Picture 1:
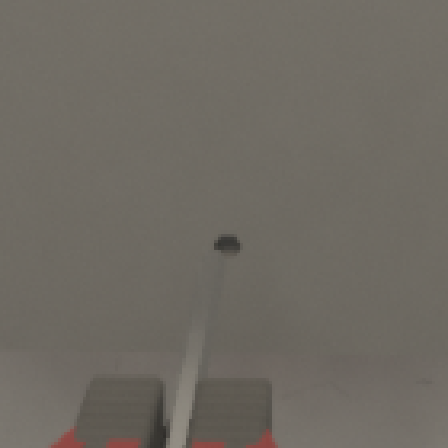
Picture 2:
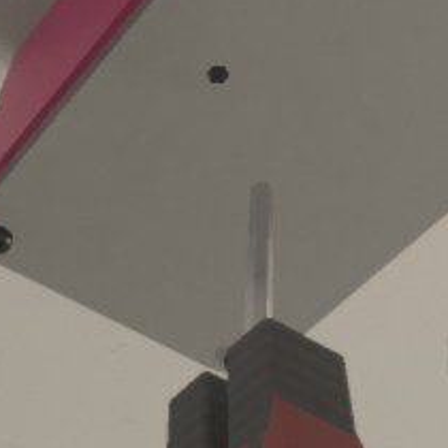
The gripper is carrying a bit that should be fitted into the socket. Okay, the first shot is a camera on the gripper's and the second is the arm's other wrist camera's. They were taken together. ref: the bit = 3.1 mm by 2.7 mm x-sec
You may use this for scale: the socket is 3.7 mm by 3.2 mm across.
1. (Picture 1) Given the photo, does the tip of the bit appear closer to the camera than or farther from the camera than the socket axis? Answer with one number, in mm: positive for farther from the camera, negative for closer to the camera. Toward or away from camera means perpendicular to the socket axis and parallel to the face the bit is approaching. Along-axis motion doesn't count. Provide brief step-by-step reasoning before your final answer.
Picture 1: leading end at (213, 259), socket at (227, 246)
Picture 2: leading end at (262, 189), socket at (217, 74)
Let g be the gap along the axis, d the offset away from picture 1's camera, and s the offset to the right in picture 1
s ≈ -1.4 mm
In picture 1 it looks 1.7 mm out along the axis: 0.41 g + 0.91 d + 0.01 s = 1.7
In picture 2 it looks 15.3 mm out along the axis: 0.58 g - 0.6 d + 0.55 s = 15.3
Solving: g = 20.2 mm, d = -7.2 mm
Final answer: -7.2

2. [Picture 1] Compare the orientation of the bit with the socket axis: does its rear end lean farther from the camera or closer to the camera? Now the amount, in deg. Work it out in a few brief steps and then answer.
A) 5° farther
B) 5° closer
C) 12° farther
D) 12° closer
If it were straight, the bit would be seen about 25° from end-on
It's seen about 30° from end-on
Its rear end leans 30 - 25 = 5° farther from the camera, so its leading end points closer to the camera
Final answer: A

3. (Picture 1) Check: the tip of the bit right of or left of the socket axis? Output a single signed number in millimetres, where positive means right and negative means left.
-1.4

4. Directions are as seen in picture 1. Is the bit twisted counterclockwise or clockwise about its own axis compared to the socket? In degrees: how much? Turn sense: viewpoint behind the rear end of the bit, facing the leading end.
Unclear from this view: somewhere between 5° clockwise and 23° counterclockwise. I'd look again from closer, or from another side.
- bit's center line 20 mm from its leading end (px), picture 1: (194, 361)
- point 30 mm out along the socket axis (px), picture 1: (207, 358)
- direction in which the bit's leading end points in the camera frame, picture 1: [0.01, -0.33, 0.94]
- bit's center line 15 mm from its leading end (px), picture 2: (259, 272)
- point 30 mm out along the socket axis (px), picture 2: (219, 219)
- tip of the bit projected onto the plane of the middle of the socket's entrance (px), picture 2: (255, 97)
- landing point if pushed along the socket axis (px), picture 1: (226, 194)

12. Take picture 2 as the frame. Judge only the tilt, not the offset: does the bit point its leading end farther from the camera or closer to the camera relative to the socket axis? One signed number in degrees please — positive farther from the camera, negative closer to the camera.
4

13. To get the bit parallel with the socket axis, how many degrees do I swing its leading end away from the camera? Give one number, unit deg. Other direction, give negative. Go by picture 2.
-4
